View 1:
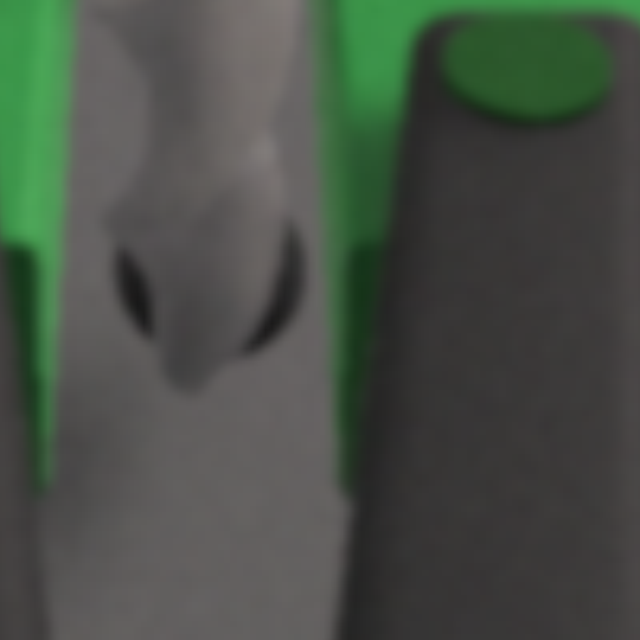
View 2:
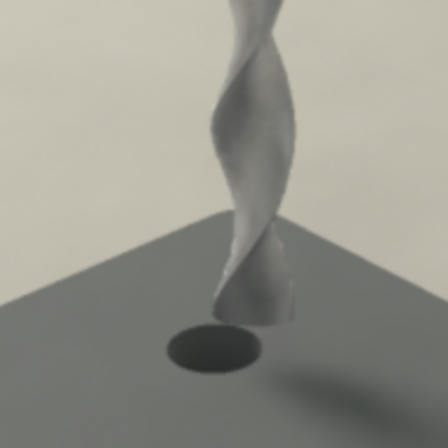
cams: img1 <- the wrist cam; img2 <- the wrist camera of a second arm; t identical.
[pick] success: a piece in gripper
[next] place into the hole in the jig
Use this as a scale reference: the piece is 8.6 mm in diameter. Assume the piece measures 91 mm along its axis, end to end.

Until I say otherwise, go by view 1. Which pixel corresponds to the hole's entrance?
[210, 267]
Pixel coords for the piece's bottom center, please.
[191, 311]
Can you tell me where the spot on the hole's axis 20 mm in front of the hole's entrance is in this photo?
[232, 89]
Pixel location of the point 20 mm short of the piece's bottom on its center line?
[191, 135]
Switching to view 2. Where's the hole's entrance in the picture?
[214, 348]
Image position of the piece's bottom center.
[254, 316]
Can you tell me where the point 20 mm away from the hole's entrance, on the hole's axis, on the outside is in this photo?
[210, 174]
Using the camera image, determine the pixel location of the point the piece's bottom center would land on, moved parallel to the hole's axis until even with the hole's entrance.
[254, 353]
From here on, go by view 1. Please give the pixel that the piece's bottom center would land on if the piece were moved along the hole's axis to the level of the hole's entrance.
[187, 345]
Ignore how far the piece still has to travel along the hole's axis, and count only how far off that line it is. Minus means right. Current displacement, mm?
0.7 mm
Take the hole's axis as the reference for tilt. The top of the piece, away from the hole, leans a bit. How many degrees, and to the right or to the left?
3° to the left
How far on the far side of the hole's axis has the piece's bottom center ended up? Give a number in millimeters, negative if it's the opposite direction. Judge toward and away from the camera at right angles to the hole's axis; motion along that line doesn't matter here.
-4.3
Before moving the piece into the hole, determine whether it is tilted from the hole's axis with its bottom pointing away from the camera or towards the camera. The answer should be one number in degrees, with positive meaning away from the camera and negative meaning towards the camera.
+1
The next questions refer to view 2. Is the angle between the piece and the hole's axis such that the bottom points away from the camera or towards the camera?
Away
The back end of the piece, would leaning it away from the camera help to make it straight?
Yes
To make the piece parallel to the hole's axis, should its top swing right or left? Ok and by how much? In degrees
1° left
